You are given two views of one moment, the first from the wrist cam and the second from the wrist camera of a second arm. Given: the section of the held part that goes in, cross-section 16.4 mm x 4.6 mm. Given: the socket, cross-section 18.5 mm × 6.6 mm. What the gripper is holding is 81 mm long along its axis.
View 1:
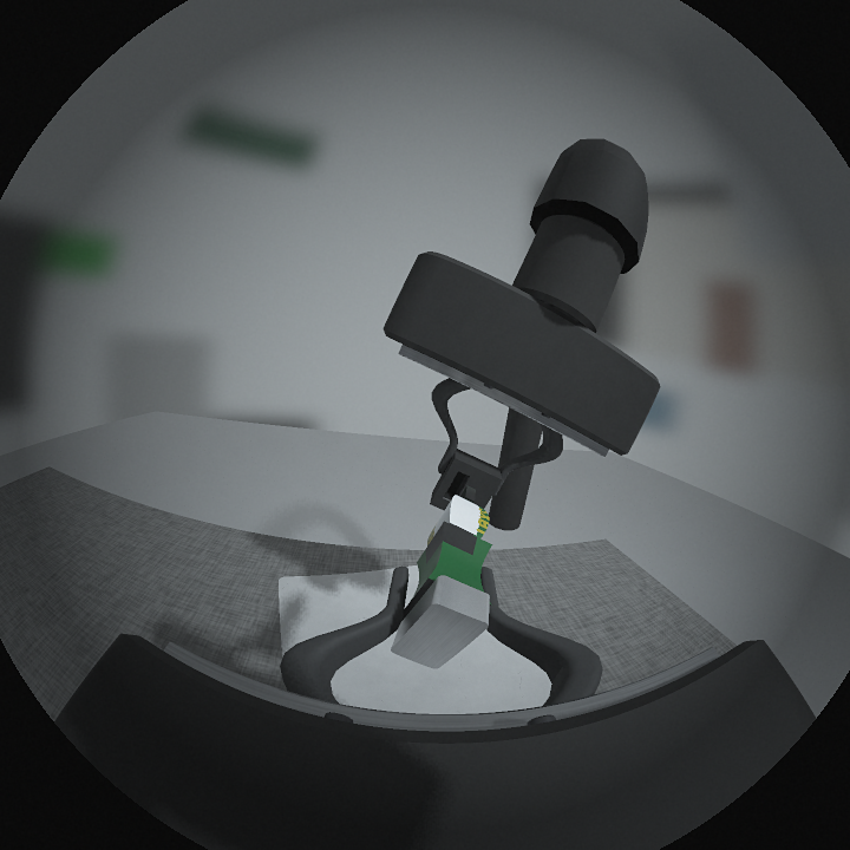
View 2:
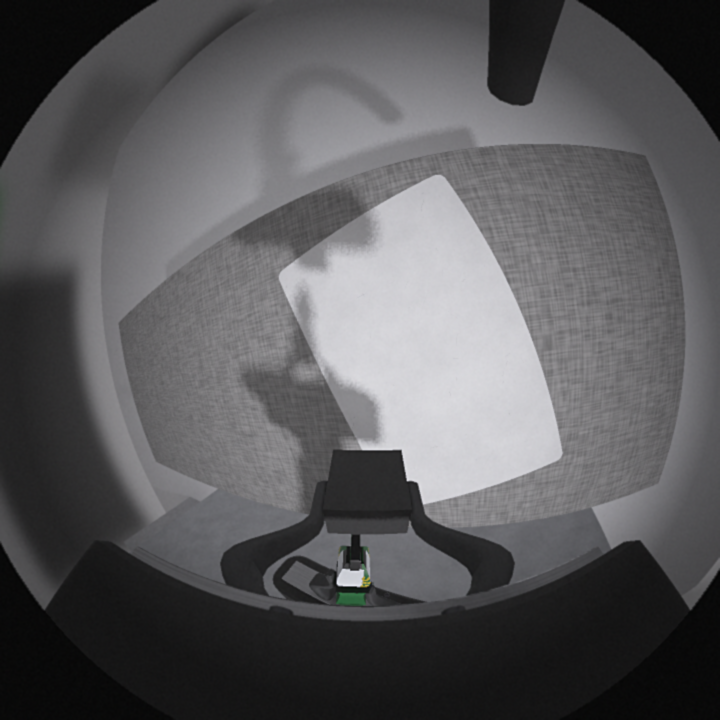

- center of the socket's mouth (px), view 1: (456, 487)
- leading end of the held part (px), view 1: (463, 500)
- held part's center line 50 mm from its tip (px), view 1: (450, 568)
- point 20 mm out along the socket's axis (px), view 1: (455, 505)
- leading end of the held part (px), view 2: (355, 546)
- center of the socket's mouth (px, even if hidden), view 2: (352, 503)
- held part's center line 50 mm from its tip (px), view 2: (352, 581)
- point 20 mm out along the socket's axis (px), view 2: (354, 528)
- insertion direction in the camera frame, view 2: [0.00, -0.95, -0.32]
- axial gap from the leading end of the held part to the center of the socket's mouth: 25.4 mm
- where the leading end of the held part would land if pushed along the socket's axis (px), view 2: (353, 517)
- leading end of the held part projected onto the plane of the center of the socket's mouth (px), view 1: (463, 477)
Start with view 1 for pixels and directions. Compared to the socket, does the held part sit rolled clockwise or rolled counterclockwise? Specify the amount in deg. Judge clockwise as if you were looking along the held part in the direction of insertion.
clockwise, 1 degree
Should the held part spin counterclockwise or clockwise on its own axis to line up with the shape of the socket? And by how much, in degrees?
counterclockwise, 1 degree
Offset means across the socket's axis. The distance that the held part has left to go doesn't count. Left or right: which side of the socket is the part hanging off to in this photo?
right
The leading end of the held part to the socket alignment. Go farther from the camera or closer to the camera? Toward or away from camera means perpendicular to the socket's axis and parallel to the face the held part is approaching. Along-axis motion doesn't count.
farther
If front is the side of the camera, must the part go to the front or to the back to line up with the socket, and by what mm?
To the back, 6.5 mm.
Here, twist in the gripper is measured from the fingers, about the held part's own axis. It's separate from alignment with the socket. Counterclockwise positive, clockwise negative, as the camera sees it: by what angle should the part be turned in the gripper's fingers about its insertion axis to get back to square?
27°
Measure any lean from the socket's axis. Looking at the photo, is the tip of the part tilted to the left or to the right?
To the right.
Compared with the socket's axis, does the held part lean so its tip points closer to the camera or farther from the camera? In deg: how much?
farther, 1 degree
